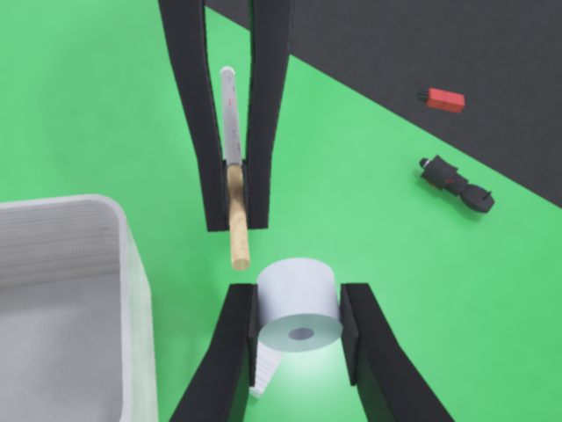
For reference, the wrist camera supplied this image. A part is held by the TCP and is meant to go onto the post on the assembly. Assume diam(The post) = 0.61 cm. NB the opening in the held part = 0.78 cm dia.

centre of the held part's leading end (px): (295, 279)
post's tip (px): (240, 264)
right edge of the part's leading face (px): (333, 276)
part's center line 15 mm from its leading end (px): (299, 322)
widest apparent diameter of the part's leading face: 77 px
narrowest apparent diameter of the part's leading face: 42 px
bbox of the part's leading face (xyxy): [257, 257, 333, 299]
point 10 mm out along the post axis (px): (242, 288)
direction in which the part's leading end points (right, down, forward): [-0.07, -0.73, 0.68]
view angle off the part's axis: 57 deg
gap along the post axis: 9.1 mm
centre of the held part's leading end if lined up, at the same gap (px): (242, 286)
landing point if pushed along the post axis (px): (291, 259)
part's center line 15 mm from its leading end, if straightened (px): (303, 319)

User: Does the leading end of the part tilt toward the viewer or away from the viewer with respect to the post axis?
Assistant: toward

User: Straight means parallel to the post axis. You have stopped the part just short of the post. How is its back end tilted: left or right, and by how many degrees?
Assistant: Left, 4°

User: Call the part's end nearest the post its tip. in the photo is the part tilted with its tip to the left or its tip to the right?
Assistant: right

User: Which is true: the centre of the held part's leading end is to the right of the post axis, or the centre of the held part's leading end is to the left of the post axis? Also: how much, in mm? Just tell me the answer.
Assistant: right, 17.1 mm

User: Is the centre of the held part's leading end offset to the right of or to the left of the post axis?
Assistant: right
